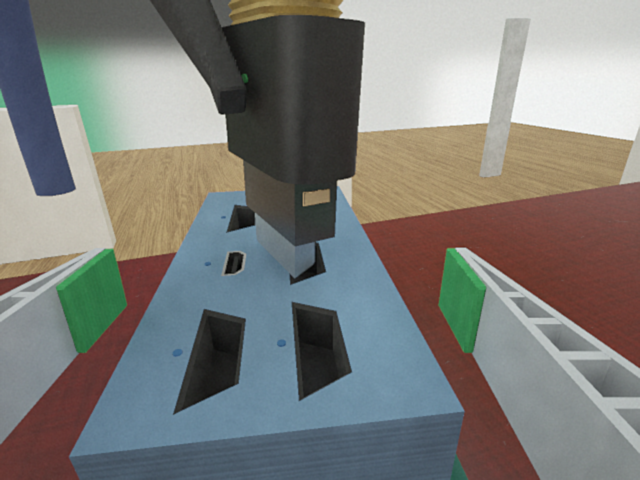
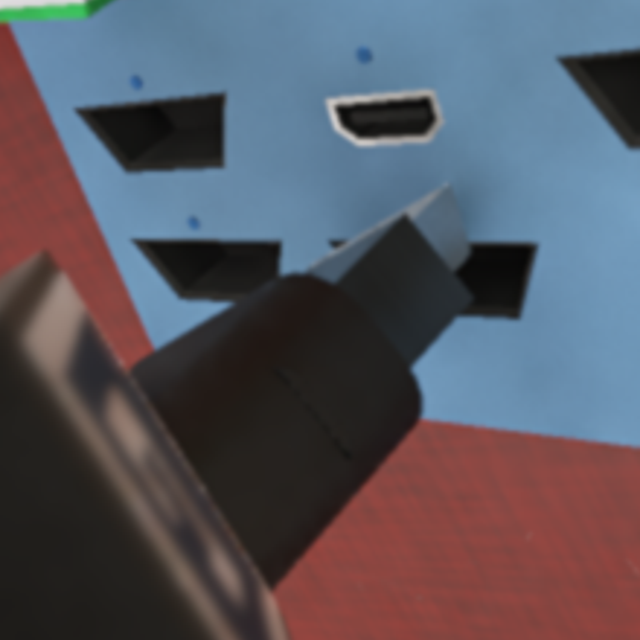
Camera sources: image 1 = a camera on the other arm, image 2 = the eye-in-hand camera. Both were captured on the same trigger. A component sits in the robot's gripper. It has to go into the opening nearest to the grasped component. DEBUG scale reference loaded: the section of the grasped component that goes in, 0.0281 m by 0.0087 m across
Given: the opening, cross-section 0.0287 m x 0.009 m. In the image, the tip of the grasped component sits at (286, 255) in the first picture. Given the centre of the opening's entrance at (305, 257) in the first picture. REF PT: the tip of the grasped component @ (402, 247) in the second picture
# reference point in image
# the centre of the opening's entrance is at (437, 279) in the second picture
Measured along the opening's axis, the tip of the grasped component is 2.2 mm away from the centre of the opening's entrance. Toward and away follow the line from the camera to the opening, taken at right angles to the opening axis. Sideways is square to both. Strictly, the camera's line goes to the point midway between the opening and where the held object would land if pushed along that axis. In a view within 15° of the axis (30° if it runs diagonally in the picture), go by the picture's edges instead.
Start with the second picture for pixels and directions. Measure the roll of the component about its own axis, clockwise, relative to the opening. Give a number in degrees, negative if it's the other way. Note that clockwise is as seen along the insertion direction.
-24
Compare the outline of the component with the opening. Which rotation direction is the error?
Counterclockwise
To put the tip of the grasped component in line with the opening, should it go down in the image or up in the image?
down
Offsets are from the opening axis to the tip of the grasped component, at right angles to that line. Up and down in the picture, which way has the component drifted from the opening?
Up
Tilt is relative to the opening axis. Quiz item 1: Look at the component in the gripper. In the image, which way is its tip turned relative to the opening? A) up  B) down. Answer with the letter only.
A
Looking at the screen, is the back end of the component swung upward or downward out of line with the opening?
downward
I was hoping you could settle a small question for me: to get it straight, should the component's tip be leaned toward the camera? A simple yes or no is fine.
No
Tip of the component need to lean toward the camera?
No
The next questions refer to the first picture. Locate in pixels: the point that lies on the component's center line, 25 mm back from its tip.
(285, 177)
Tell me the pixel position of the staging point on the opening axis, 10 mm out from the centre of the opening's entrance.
(304, 228)
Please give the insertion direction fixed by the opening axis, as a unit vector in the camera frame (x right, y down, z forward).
[0.02, 0.90, 0.43]
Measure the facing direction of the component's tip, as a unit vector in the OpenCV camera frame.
[-0.02, 0.90, 0.43]
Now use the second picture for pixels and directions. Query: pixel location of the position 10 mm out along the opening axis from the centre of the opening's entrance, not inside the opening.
(394, 322)
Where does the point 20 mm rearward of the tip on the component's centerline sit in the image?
(310, 341)
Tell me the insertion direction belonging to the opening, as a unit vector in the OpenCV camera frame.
[0.64, -0.56, 0.52]
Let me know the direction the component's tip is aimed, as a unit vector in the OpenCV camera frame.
[0.63, -0.60, 0.49]
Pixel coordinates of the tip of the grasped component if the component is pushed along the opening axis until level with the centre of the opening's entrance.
(412, 238)
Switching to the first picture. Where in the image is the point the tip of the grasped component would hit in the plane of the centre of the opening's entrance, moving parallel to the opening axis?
(287, 261)
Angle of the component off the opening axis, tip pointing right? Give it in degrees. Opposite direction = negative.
-2
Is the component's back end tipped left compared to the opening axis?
no
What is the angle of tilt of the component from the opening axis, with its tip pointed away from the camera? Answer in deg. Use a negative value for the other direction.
1
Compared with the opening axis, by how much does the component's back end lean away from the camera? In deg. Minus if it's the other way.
-1
